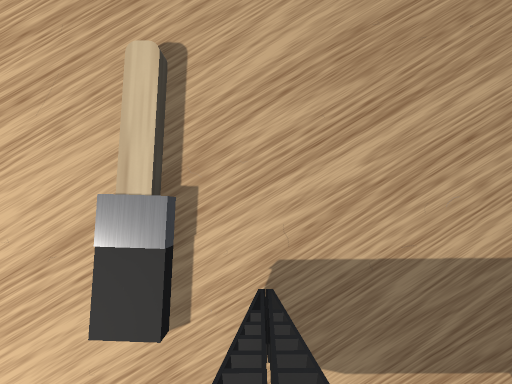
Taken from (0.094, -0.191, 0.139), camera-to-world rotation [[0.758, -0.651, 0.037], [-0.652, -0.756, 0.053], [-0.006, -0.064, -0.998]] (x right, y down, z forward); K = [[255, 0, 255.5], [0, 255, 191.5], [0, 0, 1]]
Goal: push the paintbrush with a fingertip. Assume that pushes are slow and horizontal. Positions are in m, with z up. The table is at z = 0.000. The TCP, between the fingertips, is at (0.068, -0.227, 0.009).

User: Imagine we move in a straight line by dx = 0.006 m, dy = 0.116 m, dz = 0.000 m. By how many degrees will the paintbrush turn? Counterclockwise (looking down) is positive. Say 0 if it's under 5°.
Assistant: 13

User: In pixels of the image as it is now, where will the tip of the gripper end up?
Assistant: (129, 117)

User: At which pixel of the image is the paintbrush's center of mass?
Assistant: (138, 203)

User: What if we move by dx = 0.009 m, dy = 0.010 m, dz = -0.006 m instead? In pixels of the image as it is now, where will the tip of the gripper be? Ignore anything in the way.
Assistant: (266, 267)
